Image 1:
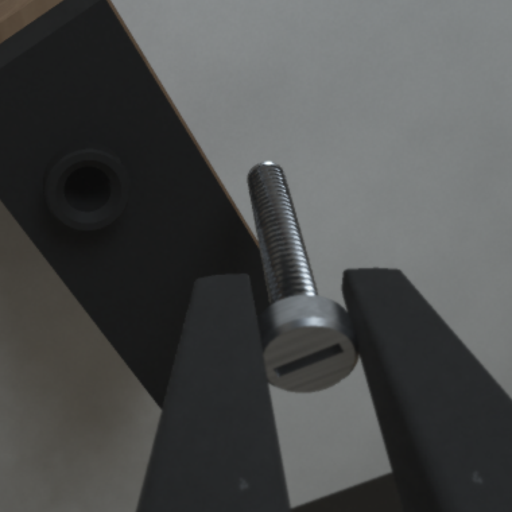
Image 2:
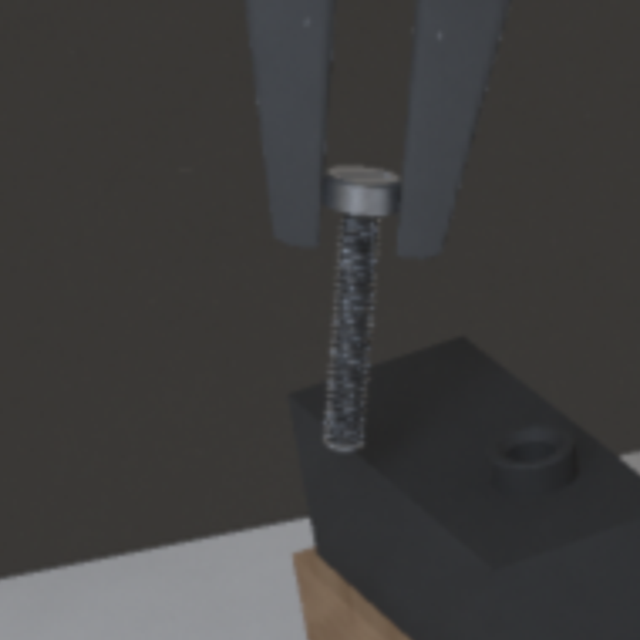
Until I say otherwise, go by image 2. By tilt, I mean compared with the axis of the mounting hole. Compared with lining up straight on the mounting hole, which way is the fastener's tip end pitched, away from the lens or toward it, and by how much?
Toward the lens, 12°

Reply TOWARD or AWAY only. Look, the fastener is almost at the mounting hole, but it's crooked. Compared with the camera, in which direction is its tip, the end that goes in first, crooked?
TOWARD

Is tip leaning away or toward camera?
toward

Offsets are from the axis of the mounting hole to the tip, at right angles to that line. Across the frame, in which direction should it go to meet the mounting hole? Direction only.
right

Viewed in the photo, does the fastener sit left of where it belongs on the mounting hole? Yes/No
Yes

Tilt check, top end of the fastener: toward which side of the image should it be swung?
Left

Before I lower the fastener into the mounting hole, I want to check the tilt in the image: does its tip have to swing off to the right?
Yes
